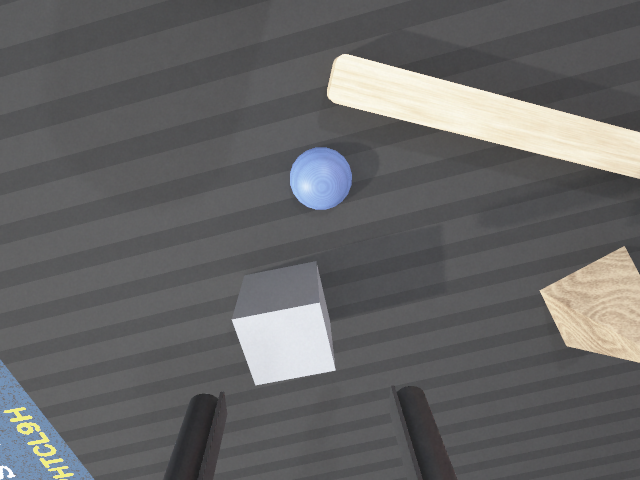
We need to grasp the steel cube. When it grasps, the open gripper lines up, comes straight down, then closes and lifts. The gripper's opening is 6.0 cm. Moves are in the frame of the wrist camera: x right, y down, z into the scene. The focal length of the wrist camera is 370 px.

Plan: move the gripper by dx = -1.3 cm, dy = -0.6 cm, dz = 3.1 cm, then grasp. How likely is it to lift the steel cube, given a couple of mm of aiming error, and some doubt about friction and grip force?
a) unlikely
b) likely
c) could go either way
a

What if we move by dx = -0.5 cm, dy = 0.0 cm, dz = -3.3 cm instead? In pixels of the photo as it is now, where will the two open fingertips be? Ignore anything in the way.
(176, 454) and (391, 444)

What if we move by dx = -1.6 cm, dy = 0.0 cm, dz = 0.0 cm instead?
(182, 402) and (346, 396)
